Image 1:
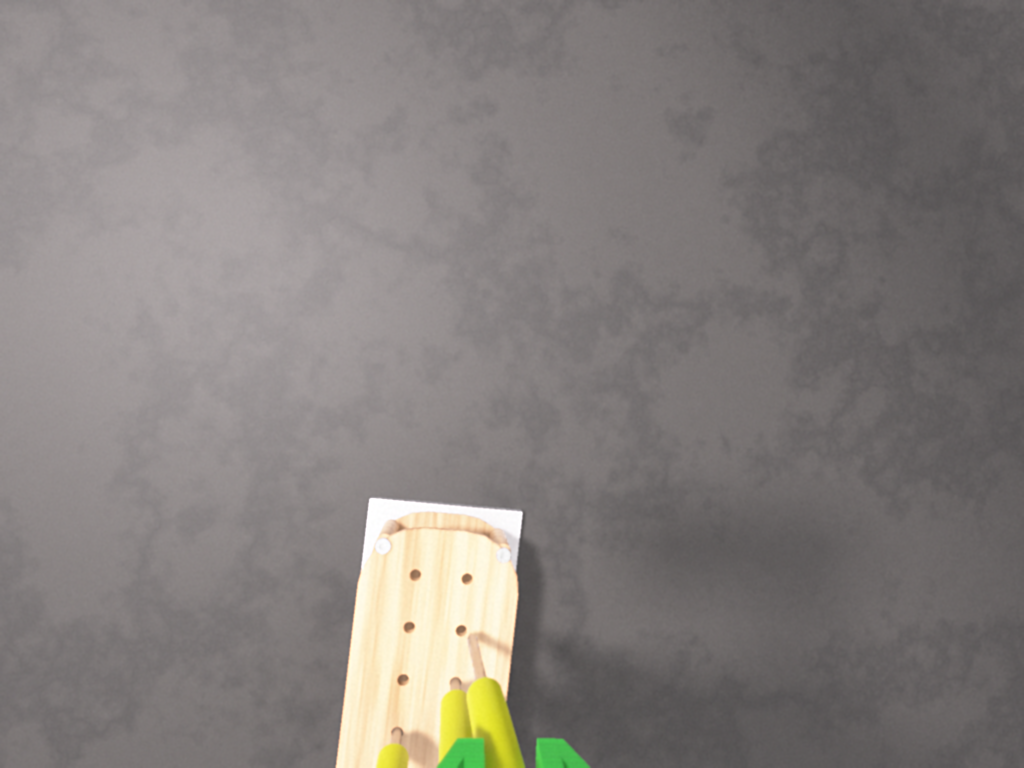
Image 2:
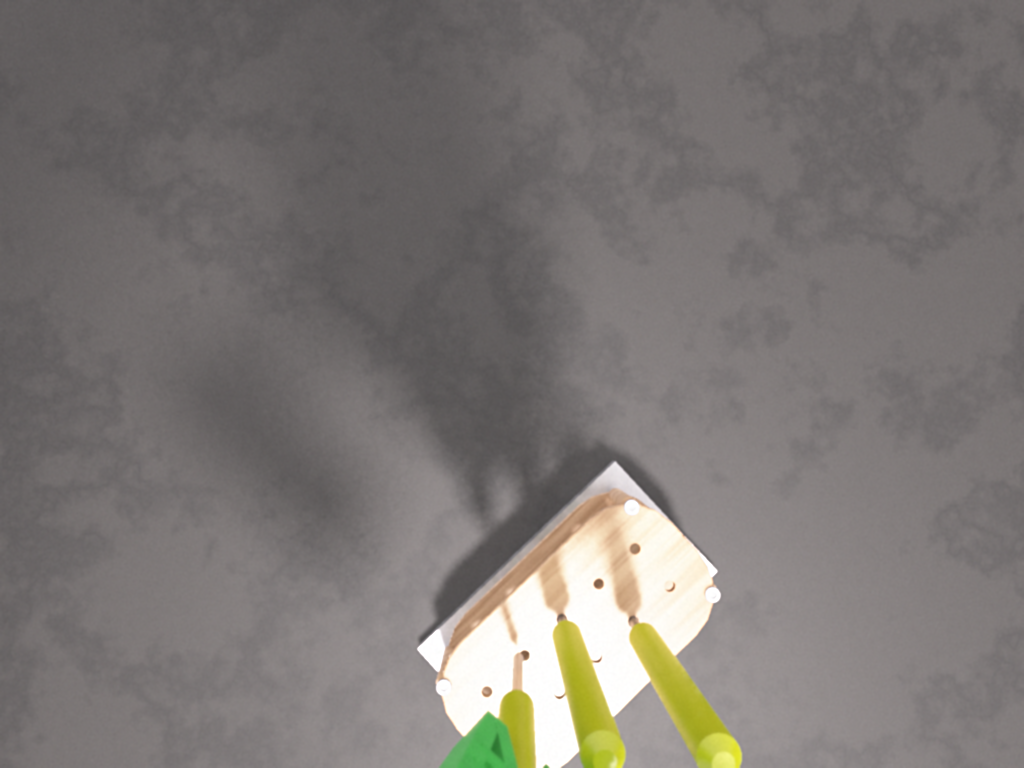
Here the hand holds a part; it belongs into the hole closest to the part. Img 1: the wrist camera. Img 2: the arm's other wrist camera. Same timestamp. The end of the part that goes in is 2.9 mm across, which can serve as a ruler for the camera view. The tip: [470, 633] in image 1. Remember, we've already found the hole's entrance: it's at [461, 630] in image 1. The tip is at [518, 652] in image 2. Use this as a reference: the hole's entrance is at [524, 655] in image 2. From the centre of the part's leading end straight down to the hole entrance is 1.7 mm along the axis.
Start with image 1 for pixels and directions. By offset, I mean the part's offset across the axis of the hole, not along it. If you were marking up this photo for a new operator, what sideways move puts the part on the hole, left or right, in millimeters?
Left, 2.5 mm
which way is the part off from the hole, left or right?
right
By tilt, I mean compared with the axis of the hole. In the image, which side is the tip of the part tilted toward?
Left
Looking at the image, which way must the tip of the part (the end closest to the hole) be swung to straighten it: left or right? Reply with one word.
right
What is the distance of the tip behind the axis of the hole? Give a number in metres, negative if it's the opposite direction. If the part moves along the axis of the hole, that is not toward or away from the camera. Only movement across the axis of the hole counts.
0.0002
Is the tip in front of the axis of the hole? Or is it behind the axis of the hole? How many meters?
0.0002 m behind
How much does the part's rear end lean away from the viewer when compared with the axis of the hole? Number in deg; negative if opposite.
0
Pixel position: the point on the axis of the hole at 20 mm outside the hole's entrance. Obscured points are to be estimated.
[462, 665]
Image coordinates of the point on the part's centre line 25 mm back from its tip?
[481, 679]
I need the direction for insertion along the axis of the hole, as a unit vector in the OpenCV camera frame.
[-0.11, 0.02, 0.99]
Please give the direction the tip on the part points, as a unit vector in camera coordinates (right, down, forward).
[-0.18, 0.02, 0.98]
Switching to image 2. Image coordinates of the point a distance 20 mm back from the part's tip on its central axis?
[517, 684]
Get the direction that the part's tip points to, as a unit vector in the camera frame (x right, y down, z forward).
[0.02, 0.10, 0.99]
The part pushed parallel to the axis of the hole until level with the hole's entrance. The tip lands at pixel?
[517, 649]
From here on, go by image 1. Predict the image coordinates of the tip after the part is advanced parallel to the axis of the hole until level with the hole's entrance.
[470, 630]
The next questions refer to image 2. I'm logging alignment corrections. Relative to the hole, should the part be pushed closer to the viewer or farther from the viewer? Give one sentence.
It should be pushed farther from the viewer.
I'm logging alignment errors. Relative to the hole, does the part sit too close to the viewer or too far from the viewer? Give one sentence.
It sits too close to the viewer.
